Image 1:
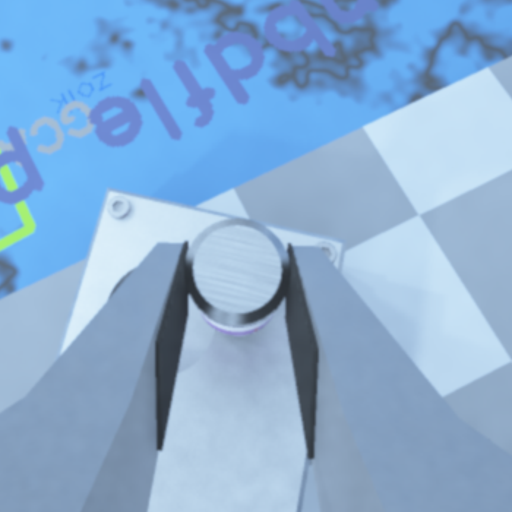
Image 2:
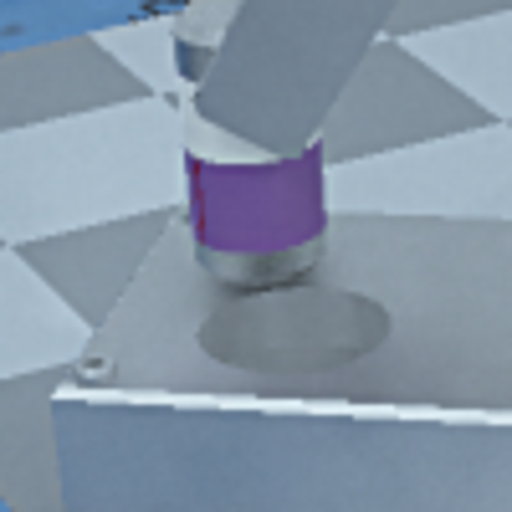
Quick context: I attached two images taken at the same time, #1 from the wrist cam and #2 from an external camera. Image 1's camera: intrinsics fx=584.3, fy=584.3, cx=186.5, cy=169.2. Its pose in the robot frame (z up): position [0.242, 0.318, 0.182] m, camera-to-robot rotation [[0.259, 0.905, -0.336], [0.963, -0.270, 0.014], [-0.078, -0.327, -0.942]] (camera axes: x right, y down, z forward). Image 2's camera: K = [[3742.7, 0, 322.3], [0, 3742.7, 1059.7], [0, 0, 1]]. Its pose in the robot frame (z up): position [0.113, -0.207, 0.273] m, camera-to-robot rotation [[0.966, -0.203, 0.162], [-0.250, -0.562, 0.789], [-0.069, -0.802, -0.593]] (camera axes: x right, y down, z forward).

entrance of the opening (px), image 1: [159, 316]
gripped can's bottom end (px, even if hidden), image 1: [236, 294]
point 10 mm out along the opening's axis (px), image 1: [154, 313]
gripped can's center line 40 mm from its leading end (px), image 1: [237, 268]
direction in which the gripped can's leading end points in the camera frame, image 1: [0.08, 0.33, 0.94]
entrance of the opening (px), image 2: [295, 329]
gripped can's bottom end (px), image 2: [262, 261]
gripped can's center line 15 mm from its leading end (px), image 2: [254, 170]
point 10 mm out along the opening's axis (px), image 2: [290, 268]
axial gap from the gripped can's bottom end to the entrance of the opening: 2.1 mm
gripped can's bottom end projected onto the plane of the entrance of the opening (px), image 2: [263, 274]
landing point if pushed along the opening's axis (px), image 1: [236, 295]
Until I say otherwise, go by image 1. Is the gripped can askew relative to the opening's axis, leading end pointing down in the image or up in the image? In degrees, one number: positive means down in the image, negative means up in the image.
0.0
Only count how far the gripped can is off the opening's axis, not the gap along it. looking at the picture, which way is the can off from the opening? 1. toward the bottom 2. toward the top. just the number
2
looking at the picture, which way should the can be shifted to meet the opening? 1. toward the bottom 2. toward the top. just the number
1
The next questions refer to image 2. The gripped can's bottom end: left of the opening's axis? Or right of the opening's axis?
left
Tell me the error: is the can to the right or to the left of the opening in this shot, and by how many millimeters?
To the left, 4.2 millimeters
